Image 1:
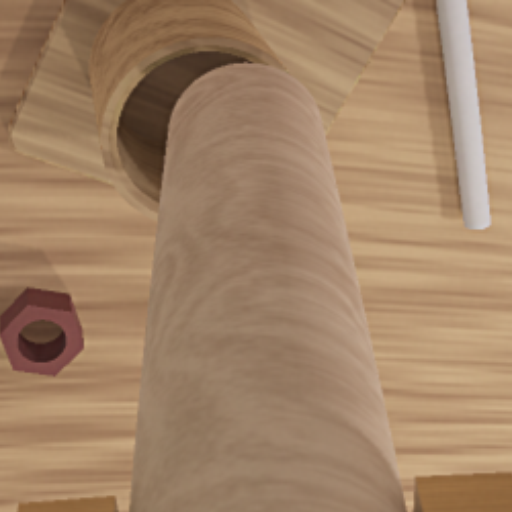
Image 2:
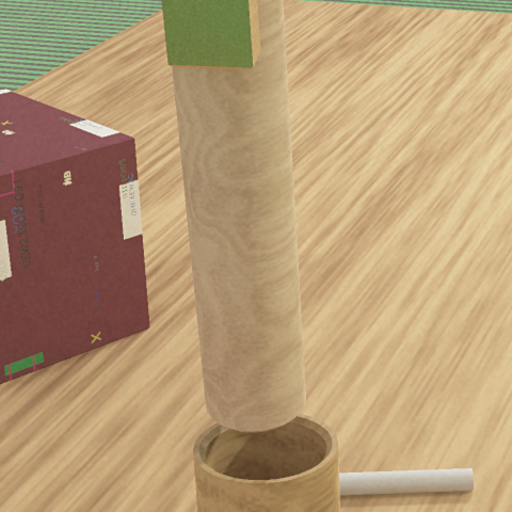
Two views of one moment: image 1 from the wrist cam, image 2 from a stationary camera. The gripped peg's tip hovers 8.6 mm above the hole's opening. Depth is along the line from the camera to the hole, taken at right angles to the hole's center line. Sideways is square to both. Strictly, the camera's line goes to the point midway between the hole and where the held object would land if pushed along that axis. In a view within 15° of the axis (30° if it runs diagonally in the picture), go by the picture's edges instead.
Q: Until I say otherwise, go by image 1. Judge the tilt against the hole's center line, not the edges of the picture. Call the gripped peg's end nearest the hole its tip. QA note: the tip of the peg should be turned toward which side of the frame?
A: Left

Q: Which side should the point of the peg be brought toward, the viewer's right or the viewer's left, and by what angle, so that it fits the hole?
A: The viewer's left, 8°

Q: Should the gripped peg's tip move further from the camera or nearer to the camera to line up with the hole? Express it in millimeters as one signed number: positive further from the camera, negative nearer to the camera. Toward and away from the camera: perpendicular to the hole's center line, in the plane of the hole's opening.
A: 1.1

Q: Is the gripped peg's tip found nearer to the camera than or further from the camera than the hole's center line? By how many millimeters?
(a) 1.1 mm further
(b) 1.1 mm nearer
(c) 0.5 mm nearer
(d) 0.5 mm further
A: b

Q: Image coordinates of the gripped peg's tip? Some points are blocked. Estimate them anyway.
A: (245, 130)

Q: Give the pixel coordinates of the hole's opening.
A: (205, 136)

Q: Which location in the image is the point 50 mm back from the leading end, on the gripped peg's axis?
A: (252, 255)

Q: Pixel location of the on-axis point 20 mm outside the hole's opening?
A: (221, 174)

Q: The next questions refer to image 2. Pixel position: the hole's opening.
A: (265, 445)

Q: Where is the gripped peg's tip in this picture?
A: (256, 406)

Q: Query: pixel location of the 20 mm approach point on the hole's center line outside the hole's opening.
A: (262, 379)

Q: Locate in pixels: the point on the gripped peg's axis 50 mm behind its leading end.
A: (244, 249)

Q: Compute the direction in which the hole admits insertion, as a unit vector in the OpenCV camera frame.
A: [0.01, 0.92, 0.39]

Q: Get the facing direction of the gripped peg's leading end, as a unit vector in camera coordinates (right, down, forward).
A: [0.02, 0.85, 0.52]

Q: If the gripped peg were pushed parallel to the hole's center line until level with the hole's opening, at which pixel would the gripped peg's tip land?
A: (257, 433)

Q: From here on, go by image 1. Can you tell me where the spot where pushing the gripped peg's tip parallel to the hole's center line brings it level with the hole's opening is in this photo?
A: (237, 115)
